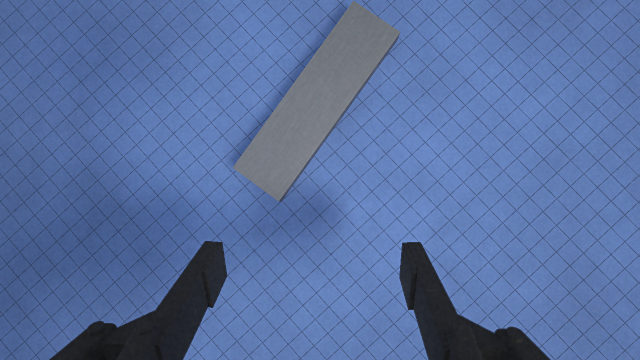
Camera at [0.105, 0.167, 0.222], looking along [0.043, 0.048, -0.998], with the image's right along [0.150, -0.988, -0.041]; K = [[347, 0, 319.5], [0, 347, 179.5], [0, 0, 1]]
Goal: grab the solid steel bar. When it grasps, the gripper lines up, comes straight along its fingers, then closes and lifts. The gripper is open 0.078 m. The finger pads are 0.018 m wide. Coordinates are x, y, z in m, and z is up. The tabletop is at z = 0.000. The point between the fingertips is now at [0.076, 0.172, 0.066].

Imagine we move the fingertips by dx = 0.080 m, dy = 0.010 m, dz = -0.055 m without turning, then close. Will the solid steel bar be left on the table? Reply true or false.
true

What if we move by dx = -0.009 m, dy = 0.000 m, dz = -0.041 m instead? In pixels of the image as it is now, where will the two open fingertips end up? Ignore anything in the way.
[245, 262] and [384, 263]

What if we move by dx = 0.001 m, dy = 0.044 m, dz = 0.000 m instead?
[131, 241] and [302, 242]

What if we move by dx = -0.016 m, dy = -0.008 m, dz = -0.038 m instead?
[255, 277] and [397, 278]

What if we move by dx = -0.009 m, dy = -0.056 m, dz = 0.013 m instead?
[348, 310] and [547, 312]

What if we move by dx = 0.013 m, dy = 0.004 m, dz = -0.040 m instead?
[243, 222] and [382, 222]

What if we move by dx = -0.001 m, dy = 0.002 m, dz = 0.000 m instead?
[220, 259] and [395, 261]

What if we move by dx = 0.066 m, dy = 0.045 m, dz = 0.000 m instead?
[154, 101] and [322, 99]
